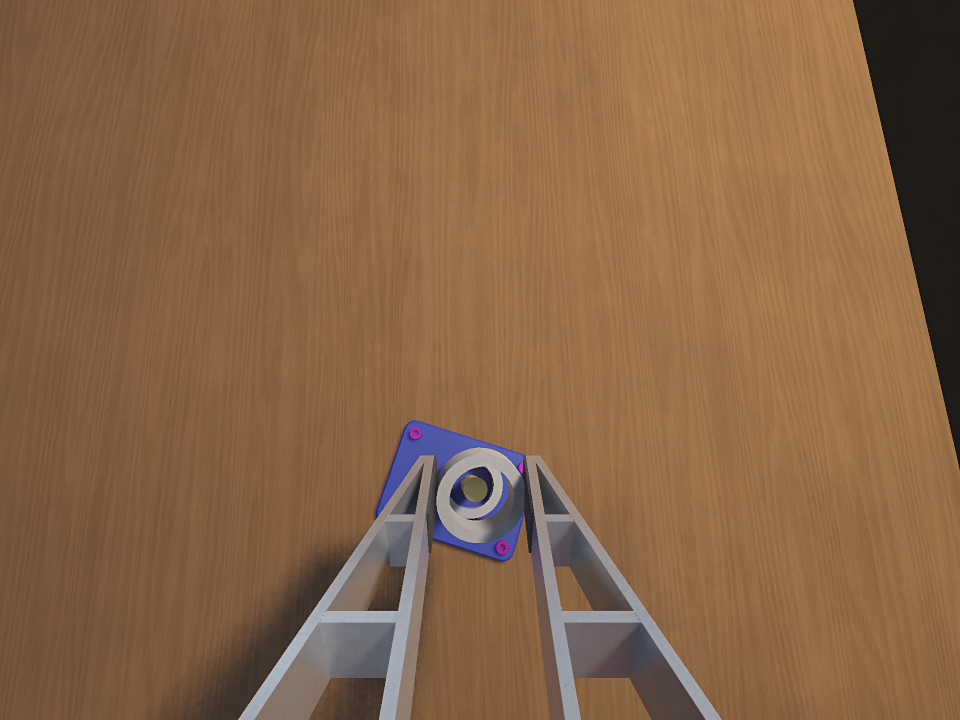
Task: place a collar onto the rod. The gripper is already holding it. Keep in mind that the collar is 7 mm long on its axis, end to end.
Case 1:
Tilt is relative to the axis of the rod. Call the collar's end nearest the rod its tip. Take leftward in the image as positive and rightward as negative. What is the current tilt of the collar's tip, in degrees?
6°
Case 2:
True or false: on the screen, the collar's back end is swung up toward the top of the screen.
False
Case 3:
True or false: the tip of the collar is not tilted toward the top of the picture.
False
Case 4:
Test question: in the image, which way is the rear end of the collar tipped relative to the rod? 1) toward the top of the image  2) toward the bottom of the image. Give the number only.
2
